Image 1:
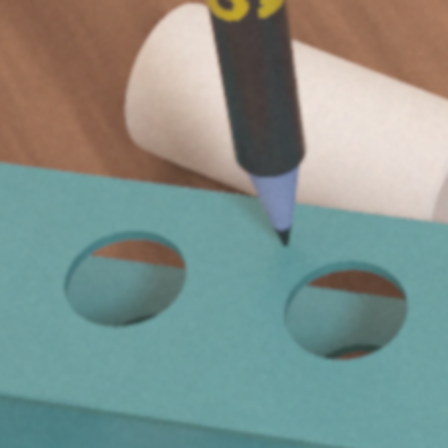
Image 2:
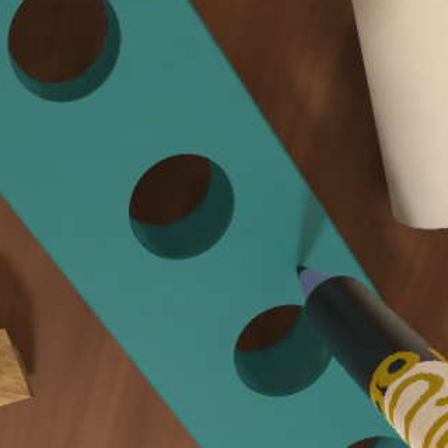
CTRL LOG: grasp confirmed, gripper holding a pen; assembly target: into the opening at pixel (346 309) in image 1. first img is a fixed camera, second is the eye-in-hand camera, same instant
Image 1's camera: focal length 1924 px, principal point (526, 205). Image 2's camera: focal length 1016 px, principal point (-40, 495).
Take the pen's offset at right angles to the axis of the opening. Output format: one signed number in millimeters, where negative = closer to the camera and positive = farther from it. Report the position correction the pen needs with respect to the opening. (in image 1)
-13.4

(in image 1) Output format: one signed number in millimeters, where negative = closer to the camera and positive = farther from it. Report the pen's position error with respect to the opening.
13.4

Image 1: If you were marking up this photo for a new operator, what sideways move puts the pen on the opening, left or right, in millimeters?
Right, 6.7 mm

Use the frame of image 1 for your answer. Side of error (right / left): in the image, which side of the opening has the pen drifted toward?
Left

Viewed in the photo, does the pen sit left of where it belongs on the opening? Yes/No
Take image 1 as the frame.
Yes
